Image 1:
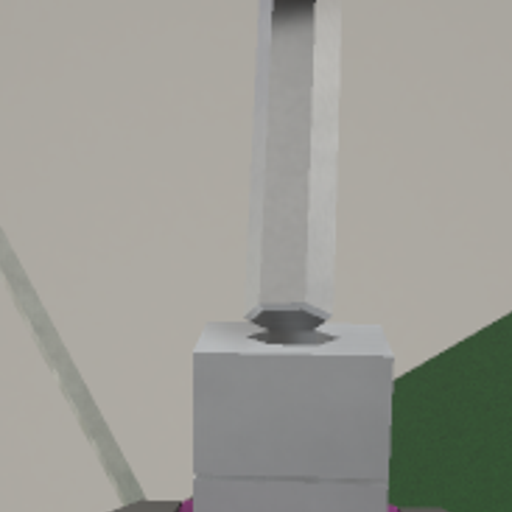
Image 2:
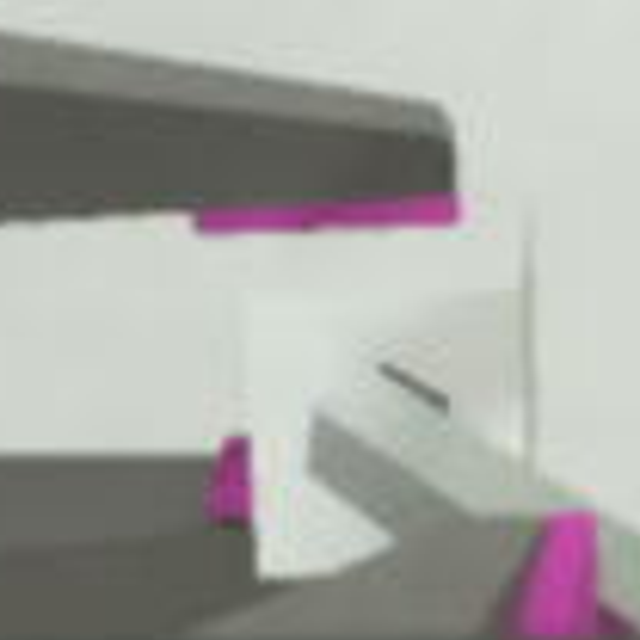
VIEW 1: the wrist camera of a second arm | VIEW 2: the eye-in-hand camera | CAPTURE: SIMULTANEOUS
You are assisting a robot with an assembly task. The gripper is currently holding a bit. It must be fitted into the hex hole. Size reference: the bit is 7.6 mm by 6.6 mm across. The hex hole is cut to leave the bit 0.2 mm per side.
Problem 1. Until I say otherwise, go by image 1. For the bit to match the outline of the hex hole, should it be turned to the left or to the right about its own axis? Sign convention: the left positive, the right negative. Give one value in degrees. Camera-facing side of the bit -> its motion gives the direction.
-8.9
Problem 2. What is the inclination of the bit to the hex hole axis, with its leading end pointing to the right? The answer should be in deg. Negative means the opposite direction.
-0.8
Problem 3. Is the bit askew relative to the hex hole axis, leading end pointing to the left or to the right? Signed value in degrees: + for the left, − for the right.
0.8
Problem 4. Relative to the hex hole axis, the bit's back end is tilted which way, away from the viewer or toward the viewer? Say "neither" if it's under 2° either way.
Away
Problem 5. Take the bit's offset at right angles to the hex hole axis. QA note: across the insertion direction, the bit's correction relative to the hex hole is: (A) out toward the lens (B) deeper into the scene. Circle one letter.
B
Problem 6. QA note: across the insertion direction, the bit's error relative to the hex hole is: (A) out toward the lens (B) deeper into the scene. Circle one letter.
A
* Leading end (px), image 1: [288, 321]
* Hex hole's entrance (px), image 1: [293, 337]
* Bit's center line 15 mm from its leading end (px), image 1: [294, 158]
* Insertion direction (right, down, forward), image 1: [-0.01, 0.97, 0.24]
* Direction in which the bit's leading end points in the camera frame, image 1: [-0.05, 0.97, -0.25]
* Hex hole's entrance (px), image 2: [387, 434]
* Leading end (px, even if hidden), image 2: [361, 435]
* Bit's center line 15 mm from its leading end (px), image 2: [482, 517]
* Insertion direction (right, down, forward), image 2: [0.00, -0.22, 0.98]
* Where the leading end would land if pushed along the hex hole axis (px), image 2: [364, 426]
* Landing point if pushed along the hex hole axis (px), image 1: [287, 339]
